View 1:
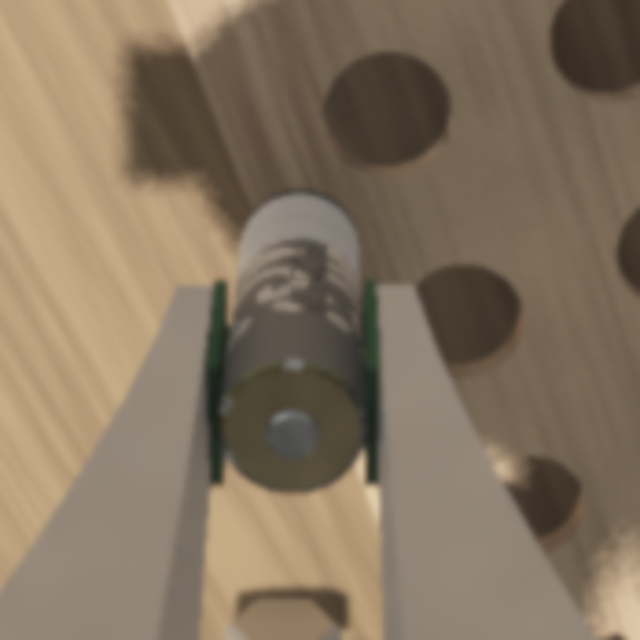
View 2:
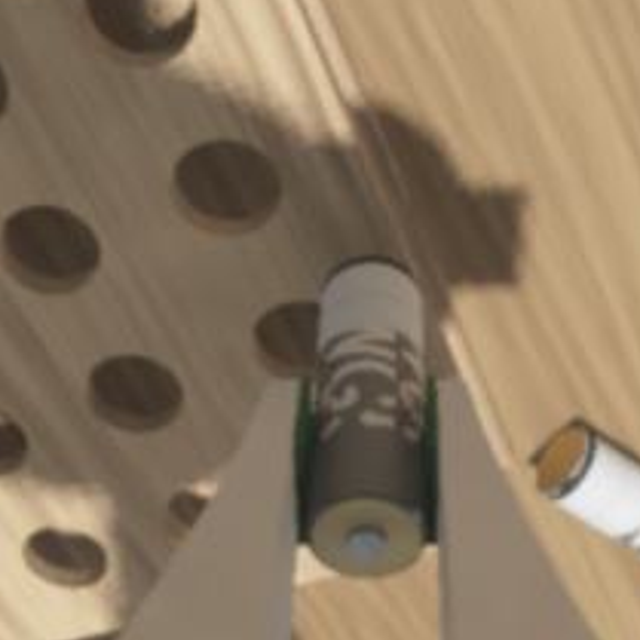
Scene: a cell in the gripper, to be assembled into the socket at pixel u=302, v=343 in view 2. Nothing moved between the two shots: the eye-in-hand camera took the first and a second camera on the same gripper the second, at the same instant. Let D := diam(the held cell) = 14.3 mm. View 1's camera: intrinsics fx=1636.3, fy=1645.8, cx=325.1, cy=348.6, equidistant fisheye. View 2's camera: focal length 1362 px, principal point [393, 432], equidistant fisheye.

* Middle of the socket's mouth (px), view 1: [388, 115]
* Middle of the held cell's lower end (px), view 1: [299, 243]
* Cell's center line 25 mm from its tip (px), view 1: [296, 325]
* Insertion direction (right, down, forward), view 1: [0.00, -0.41, 0.91]
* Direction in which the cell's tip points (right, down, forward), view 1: [0.00, -0.41, 0.91]
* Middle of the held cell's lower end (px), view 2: [371, 295]
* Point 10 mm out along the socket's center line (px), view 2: [299, 383]
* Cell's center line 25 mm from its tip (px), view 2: [369, 404]
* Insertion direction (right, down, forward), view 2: [0.00, -0.65, 0.76]
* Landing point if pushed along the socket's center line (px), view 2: [372, 267]
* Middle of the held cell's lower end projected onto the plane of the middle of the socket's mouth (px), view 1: [300, 222]

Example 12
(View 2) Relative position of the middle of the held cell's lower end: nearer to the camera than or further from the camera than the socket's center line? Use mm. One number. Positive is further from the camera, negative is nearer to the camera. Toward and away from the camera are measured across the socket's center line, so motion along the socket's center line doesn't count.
-14.9

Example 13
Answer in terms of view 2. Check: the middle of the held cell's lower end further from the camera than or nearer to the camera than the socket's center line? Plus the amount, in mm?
Nearer, 14.9 mm

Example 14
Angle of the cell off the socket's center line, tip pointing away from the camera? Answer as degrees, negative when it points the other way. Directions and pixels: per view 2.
0

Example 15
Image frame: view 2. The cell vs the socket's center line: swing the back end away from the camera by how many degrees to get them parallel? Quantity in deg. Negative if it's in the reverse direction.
0
